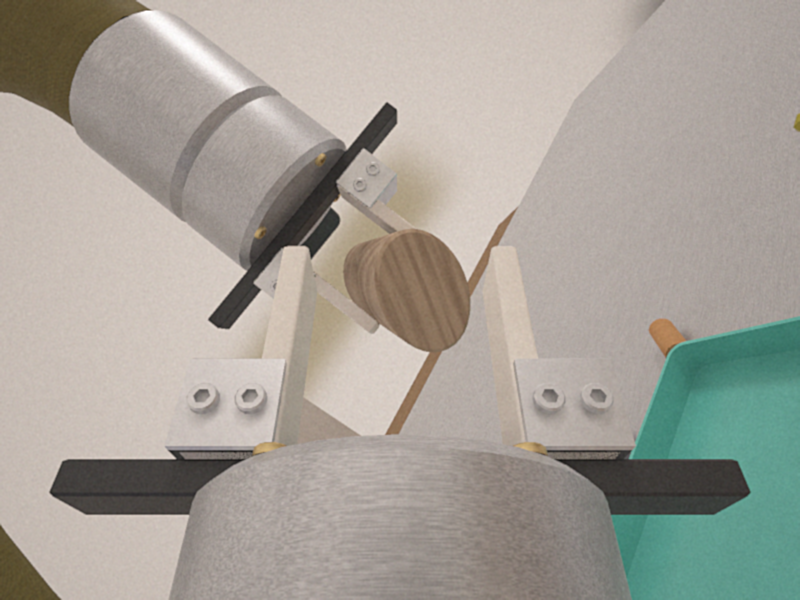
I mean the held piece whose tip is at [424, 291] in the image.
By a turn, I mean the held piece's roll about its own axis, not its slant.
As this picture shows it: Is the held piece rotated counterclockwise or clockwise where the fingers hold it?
Clockwise
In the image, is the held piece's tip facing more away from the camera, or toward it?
Toward
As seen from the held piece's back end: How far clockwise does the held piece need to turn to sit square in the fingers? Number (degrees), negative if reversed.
28
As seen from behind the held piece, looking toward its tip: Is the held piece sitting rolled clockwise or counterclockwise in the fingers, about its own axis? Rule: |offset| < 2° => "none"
Counterclockwise
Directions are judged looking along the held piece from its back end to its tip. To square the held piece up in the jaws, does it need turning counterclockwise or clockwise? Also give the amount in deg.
Clockwise, 28°
